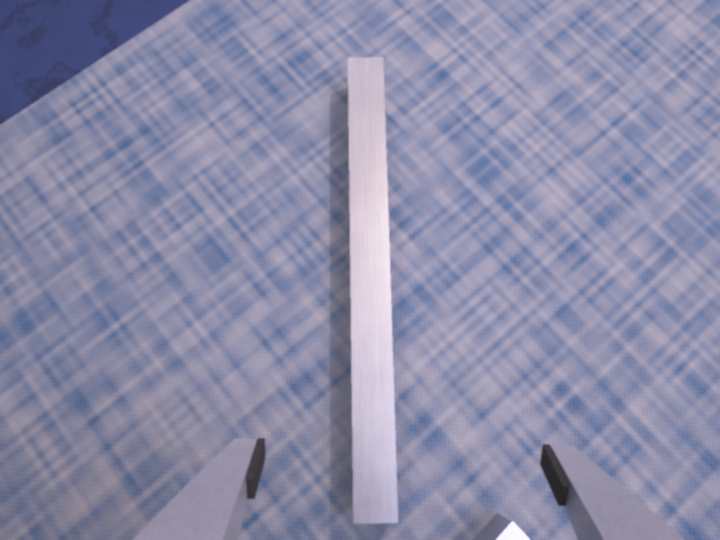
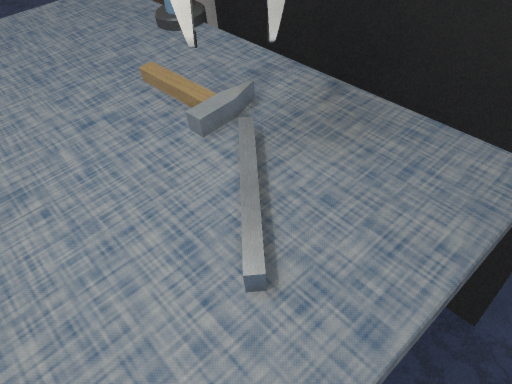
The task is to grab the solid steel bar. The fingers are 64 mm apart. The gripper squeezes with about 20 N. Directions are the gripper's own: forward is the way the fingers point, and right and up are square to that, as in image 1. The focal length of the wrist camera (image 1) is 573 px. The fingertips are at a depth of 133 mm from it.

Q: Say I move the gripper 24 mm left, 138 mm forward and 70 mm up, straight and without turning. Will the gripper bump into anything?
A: No

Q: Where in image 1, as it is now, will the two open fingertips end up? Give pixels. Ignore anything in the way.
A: (258, 105) and (410, 107)

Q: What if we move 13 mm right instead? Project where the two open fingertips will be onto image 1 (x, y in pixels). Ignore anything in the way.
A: (323, 448) and (598, 454)

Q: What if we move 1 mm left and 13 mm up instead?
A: (258, 399) and (542, 405)
